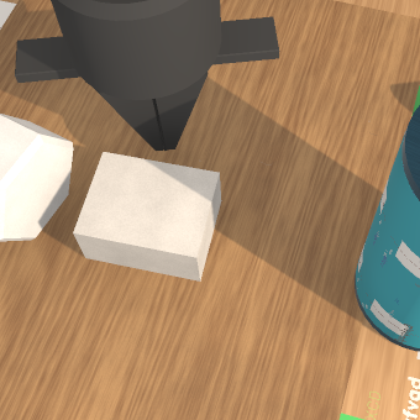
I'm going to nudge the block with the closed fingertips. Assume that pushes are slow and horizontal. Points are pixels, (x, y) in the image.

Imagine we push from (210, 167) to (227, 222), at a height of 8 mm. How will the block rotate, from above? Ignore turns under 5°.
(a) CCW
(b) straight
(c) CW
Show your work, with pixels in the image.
In the image, it goes mostly down.
The center of mass is at (151, 216). Projected to the push's height, it's at (152, 221).
The push's line passes right of the center of mass.
Pushing down, right of the center of mass, turns it clockwise.
Answer: c
